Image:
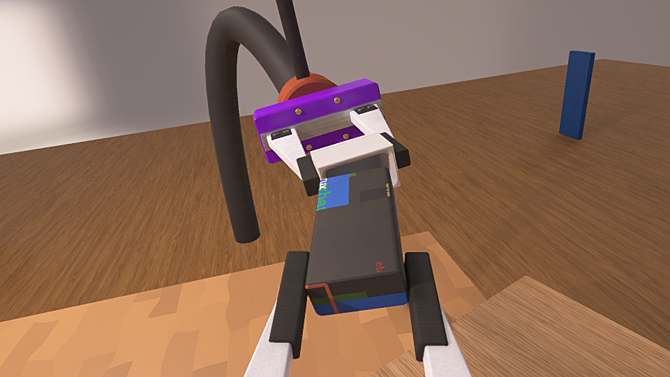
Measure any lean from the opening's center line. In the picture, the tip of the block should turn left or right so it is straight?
left

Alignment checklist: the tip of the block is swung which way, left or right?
right

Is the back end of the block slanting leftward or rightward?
It slants leftward.

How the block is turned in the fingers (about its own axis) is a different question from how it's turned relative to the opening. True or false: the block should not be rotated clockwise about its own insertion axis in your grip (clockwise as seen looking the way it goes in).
False

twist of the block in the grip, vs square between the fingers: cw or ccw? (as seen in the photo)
ccw

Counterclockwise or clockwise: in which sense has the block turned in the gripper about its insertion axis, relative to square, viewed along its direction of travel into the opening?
Counterclockwise

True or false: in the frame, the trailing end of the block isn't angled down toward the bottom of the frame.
False

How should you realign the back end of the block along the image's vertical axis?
Tilt it up

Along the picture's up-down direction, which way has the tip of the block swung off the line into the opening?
Upward

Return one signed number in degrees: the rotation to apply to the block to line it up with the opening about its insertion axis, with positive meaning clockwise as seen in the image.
2

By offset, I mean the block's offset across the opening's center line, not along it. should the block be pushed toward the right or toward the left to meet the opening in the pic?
toward the right

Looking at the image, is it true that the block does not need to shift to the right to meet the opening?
No
